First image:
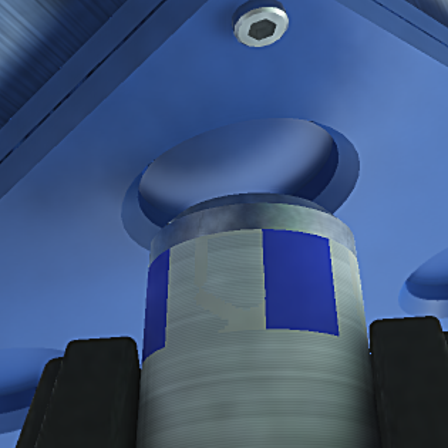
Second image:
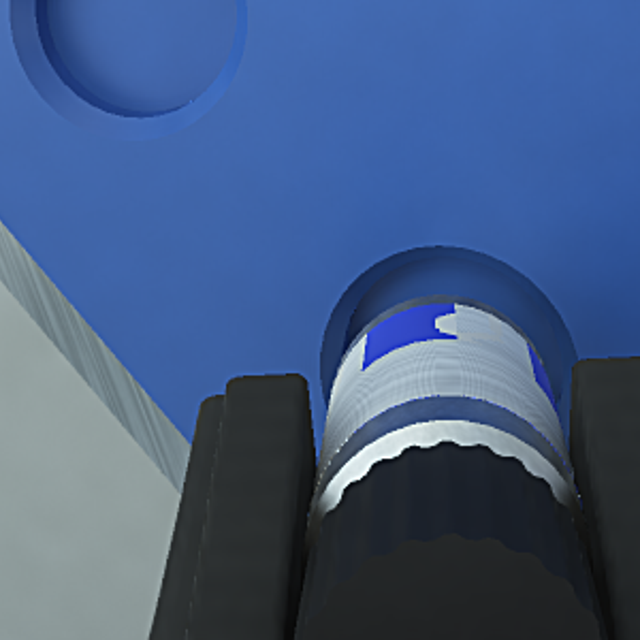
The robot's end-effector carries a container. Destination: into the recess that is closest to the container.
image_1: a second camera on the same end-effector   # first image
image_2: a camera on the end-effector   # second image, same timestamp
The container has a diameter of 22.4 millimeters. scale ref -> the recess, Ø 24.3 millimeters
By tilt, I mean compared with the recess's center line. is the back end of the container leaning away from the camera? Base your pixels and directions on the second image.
no
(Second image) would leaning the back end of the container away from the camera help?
yes
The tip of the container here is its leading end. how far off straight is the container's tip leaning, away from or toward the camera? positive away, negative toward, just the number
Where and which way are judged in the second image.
+8°
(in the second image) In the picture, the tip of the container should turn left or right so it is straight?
right
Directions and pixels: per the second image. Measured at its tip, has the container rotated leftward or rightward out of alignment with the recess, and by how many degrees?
Leftward, 9°
